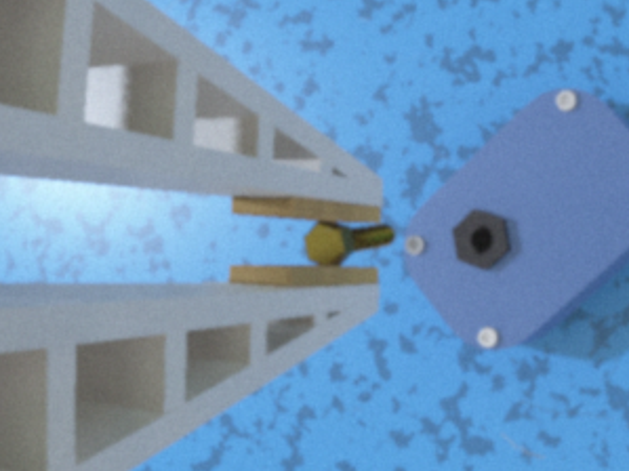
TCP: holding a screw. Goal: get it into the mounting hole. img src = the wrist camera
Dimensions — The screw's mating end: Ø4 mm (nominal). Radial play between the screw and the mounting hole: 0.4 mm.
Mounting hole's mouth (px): (479, 239)
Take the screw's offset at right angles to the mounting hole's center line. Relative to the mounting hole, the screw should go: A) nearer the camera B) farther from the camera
A
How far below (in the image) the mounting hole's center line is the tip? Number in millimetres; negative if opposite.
0.2
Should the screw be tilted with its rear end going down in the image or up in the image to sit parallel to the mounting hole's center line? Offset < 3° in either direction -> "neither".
Up
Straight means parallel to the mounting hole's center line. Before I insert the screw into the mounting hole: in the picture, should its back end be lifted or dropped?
Lifted
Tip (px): (384, 235)
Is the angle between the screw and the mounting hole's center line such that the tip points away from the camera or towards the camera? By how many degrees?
Away, 1.8°
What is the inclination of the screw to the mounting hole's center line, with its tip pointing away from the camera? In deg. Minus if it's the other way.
1.8
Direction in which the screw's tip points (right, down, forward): [0.38, -0.03, 0.92]
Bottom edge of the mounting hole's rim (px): (478, 251)
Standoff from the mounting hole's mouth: 44.2 mm
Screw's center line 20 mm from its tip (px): (330, 243)
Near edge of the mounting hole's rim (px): (490, 240)
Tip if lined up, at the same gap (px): (388, 234)
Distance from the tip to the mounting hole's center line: 0.7 mm
